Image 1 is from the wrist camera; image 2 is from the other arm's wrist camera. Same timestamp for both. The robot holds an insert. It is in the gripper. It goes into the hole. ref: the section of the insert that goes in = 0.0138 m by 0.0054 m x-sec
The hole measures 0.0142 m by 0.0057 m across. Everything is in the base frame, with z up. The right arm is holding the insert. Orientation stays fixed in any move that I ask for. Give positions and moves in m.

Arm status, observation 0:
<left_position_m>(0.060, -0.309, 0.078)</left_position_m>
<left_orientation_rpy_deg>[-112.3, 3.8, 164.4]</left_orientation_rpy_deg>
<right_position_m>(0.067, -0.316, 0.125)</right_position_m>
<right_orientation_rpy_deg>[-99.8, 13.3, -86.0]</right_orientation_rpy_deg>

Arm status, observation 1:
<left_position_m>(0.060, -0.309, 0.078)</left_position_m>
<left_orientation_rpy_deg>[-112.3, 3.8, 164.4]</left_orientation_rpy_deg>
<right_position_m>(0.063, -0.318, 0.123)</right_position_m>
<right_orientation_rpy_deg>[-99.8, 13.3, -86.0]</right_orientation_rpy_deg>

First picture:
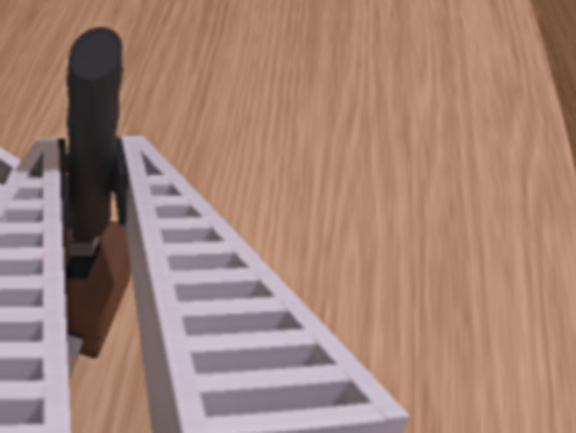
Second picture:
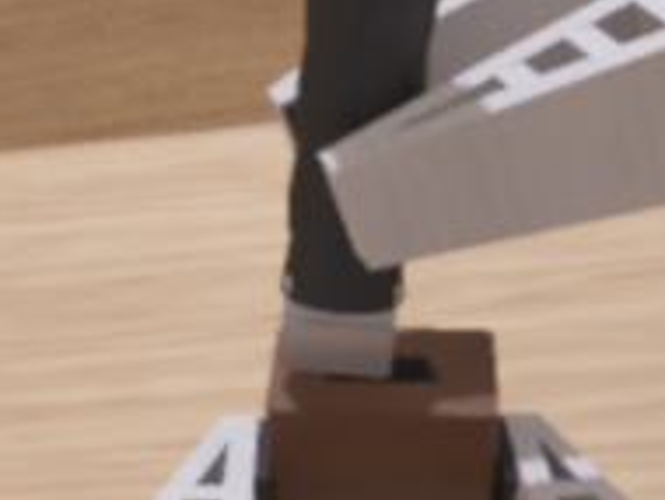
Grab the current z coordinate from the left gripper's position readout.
0.078
